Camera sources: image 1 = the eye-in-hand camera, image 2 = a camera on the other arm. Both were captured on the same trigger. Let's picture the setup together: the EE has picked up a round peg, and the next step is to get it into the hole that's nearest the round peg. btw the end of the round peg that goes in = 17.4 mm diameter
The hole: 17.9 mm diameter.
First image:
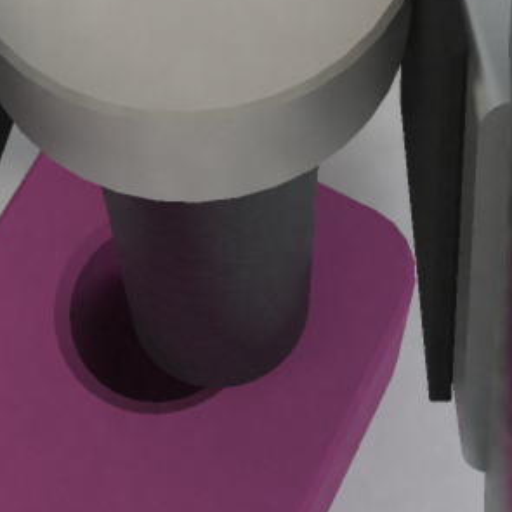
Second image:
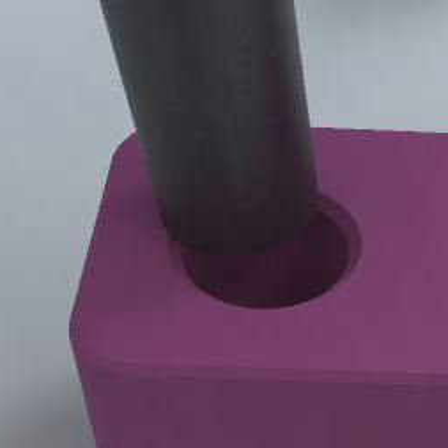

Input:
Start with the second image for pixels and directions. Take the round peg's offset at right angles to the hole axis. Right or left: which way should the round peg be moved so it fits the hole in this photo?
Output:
right
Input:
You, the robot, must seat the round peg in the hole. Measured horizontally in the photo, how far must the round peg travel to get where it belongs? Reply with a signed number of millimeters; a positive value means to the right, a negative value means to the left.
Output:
+2.5 mm
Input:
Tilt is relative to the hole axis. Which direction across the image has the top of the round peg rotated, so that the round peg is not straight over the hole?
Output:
Left
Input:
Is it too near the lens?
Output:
No
